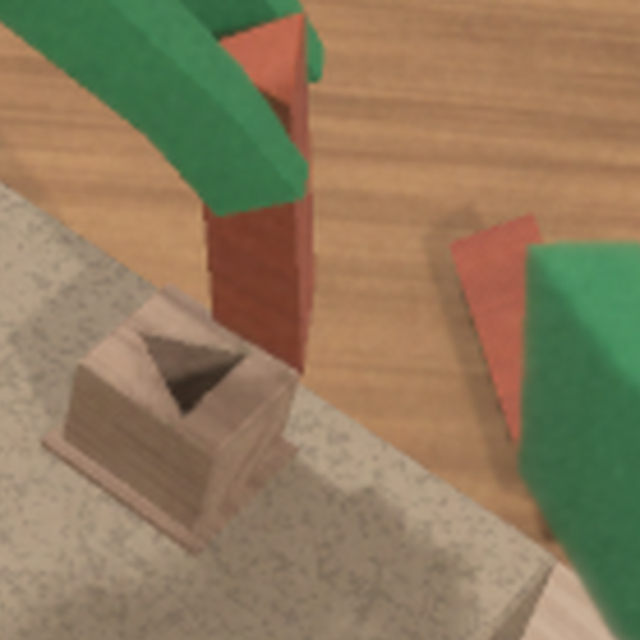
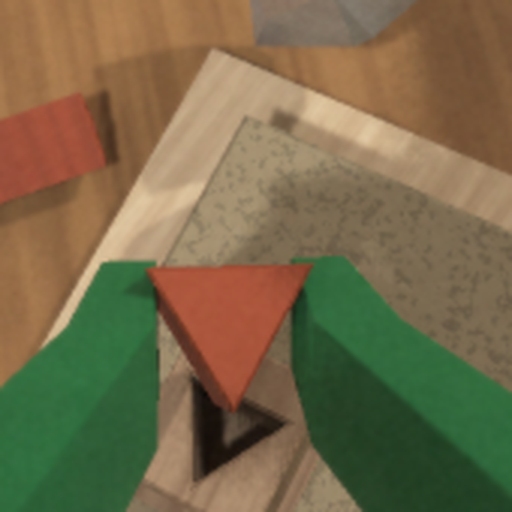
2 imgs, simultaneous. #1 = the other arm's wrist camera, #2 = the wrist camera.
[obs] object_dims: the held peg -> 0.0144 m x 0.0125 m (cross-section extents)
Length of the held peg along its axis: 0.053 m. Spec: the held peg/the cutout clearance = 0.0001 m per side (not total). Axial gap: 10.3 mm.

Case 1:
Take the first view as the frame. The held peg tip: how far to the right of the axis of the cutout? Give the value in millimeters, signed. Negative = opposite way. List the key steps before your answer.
Tip at [277, 327], cutout at [190, 364]
Gap along the axis ≈ 10.3 mm
Pushed straight in, it lands at [262, 378]
Its miss has a component of 73.0 px to the right
Scale that way ≈ 7.63 px/mm
Offset = 73.0 / 7.63 = 9.6 mm
Answer: 9.6

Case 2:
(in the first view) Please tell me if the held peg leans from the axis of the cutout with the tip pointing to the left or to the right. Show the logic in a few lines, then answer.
Tip at [277, 327]
50 mm back along its center line: [261, 69]
If it were straight, that would be at [357, 43]
The difference has a component of 85.6 px to the left
At about 8.83 px/mm, that's 85.6 / 8.83 = 9.7 mm
Its top leans asin(9.7 / 50) = 11° that way, so its tip points to the right
Answer: Right

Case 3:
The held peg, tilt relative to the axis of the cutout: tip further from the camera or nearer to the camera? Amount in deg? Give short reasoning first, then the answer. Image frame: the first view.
Tip at [277, 327]
50 mm back along its center line: [261, 69]
If it were straight, that would be at [357, 43]
The difference has a component of 38.8 px nearer to the camera
At about 5.81 px/mm, that's 38.8 / 5.81 = 6.7 mm
Its top leans asin(6.7 / 50) = 8° that way, so its tip points further from the camera
Answer: Further, 8°

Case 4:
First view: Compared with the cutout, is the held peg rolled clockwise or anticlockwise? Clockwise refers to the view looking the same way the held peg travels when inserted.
Anticlockwise
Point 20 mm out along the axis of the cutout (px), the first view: [216, 263]
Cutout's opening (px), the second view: [223, 426]
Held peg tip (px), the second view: [212, 337]
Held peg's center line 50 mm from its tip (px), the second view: [229, 316]
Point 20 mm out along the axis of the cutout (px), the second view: [208, 397]
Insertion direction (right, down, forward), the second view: [0.13, 0.33, 0.93]
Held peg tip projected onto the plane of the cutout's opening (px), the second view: [219, 355]

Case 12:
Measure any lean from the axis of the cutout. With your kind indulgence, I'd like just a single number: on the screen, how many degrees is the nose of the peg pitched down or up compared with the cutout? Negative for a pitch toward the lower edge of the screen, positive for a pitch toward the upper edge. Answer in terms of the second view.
+12°

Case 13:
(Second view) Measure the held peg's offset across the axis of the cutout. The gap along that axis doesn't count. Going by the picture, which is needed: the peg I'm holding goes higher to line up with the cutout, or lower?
lower
